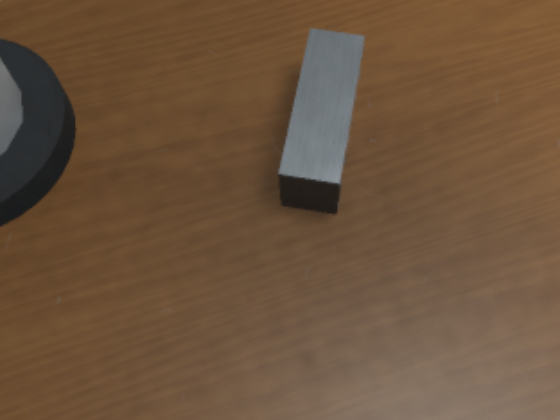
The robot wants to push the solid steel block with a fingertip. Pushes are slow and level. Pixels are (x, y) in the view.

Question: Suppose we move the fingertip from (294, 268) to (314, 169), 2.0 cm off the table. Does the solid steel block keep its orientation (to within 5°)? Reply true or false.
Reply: true
